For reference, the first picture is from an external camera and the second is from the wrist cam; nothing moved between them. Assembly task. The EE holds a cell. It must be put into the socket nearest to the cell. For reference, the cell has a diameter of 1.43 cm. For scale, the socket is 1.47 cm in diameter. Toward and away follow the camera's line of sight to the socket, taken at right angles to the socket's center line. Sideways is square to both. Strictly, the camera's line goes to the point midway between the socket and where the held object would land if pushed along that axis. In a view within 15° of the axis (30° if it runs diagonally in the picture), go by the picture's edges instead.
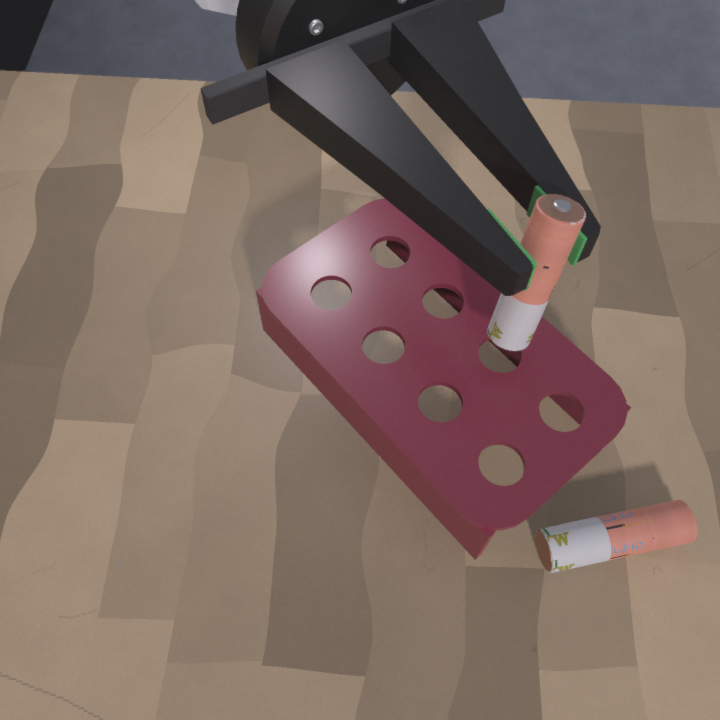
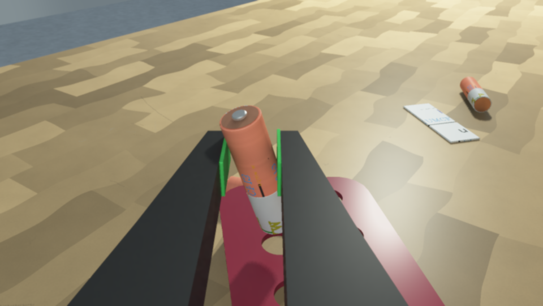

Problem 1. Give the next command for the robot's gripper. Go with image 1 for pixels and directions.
Swing the cell's upper end 17 degrees towards the camera, pivoting on its tip. Move the cell 0.5 mm left and 0.7 mm towards the camera. Then slide it straight in.
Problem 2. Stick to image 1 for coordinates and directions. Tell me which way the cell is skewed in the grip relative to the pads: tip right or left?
left
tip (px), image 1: [508, 336]
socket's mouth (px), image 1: [500, 353]
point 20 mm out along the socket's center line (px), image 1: [511, 322]
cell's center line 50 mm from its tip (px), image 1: [561, 207]
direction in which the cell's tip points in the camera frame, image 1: [-0.15, 0.69, 0.71]
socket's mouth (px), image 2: [279, 242]
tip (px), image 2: [277, 220]
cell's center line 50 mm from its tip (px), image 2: [239, 116]
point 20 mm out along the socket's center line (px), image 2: [279, 201]
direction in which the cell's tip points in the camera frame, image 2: [0.25, 0.76, 0.59]
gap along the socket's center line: 10.8 mm
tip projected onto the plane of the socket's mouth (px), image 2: [277, 242]
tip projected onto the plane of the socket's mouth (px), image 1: [502, 352]
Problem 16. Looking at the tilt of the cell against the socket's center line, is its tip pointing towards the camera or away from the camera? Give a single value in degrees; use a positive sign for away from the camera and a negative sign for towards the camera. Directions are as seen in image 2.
10
